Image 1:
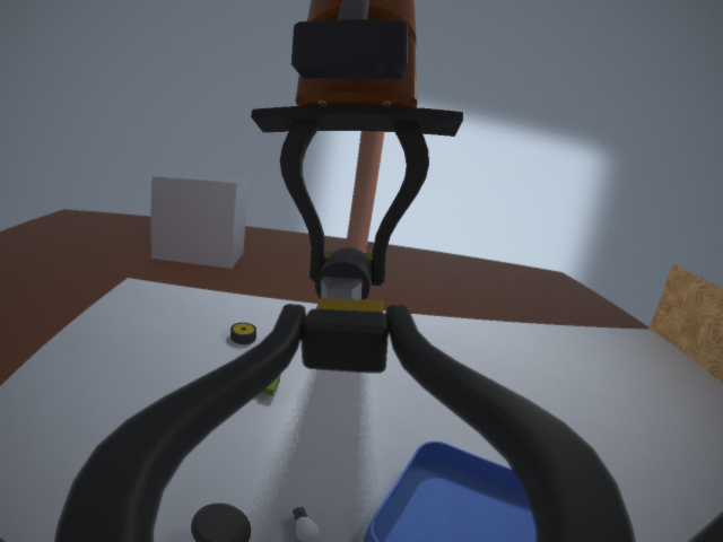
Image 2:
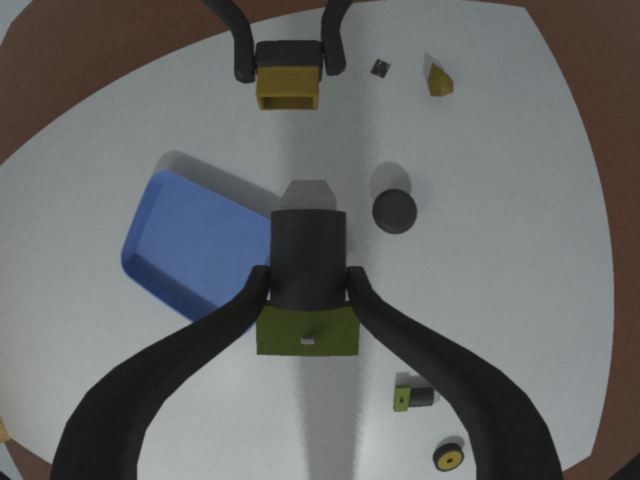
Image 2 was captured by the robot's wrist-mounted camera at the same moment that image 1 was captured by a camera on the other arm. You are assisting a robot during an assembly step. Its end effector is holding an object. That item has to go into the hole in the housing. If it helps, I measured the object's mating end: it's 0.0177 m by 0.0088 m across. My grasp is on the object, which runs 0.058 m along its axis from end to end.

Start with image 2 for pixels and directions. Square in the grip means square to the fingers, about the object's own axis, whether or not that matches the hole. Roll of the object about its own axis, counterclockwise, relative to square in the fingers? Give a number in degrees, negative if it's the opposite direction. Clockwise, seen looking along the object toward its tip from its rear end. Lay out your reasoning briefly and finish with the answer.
Across its tip, its midline runs from [292, 181] to [324, 181]
Square in the fingers, that would run from [292, 181] to [324, 181]
So it's rolled about 0°
Answer: 0
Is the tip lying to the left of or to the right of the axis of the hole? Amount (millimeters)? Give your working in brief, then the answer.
Tip at [308, 181], hole at [287, 102]
Gap along the axis ≈ 27.6 mm
Pushed straight in, it lands at [309, 107]
Its miss has a component of 21.9 px right
Scale that way ≈ 2.86 px/mm
Offset = 21.9 / 2.86 = 7.7 mm
Answer: 7.7 mm right
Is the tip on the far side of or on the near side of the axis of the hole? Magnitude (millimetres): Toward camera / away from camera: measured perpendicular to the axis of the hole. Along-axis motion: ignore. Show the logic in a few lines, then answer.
Image 2: tip at [308, 181], hole at [287, 102]
Image 1: tip at [339, 295], hole at [351, 315]
Let g be the gap along the axis, d the offset away from image 2's camera, and s the offset to the right in image 2
s ≈ 7.7 mm
In image 2 it looks 25.8 mm out along the axis: 0.89 g + 0.46 d - 0.02 s = 25.8
In image 1 it looks 7.3 mm out along the axis: 0.42 g - 0.89 d - 0.19 s = 7.3
Solving: g = 27.5 mm, d = 3.1 mm
Answer: 3.1 mm to the far side
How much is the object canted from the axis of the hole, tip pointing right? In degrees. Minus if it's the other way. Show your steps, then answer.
Tip at [308, 181]
50 mm back along its center line: [307, 330]
If it were straight, that would be at [307, 330]
The difference has a component of 0.0 px right
At about 2.96 px/mm, that's 0.0 / 2.96 = 0.0 mm
Its rear end leans asin(0.0 / 50) = 0° that way
Answer: 0
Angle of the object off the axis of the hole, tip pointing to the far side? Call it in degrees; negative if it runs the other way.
0
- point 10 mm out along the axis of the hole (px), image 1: [353, 304]
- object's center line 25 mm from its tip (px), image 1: [345, 277]
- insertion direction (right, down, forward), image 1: [-0.10, 0.29, -0.95]
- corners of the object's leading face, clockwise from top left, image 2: [292, 179], [325, 179], [324, 183], [293, 183]
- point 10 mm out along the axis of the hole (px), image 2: [286, 128]
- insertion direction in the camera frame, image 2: [0.01, -1.00, 0.01]
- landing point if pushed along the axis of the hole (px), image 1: [329, 323]
